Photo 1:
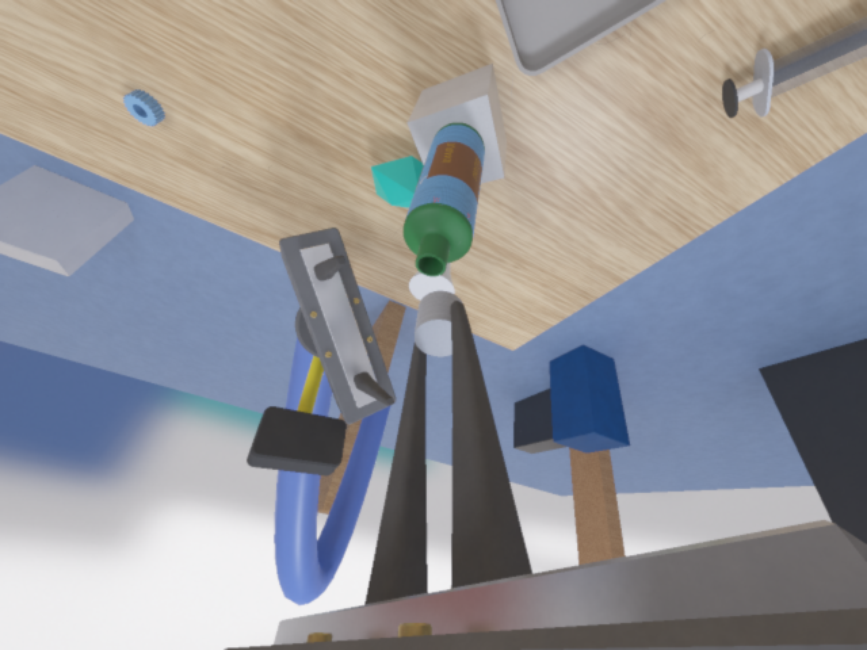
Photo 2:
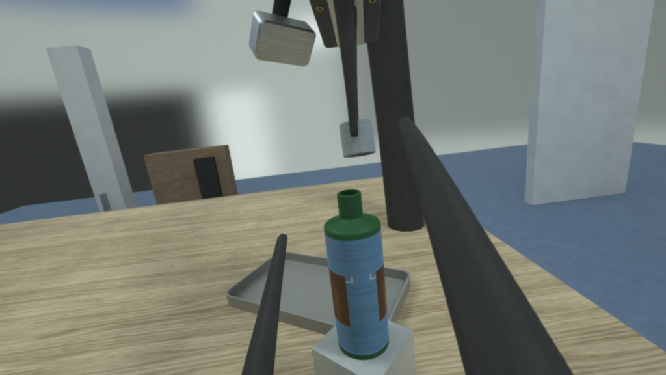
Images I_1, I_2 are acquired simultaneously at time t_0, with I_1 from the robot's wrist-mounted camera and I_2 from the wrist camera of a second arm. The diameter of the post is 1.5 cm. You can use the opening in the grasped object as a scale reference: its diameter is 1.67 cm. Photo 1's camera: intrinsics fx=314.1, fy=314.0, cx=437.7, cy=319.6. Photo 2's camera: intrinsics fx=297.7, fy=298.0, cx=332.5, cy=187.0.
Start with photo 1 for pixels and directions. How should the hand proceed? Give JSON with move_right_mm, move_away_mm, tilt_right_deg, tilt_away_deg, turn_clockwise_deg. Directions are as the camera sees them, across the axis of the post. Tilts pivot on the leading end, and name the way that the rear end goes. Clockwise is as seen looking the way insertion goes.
{"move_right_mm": -8.9, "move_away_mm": -1.4, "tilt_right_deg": -4, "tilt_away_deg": 15, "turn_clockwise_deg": 0}
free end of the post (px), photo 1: (430, 266)
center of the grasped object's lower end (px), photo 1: (441, 308)
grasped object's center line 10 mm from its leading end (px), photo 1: (440, 323)
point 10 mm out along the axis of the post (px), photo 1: (426, 281)
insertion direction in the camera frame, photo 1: [0.16, -0.80, 0.57]
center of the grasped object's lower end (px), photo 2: (359, 154)
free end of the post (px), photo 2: (348, 192)
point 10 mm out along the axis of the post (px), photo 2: (347, 176)
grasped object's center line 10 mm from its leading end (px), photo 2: (357, 138)
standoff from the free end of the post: 22.1 mm
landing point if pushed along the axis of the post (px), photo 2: (362, 190)
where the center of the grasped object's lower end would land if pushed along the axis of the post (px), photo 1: (448, 272)
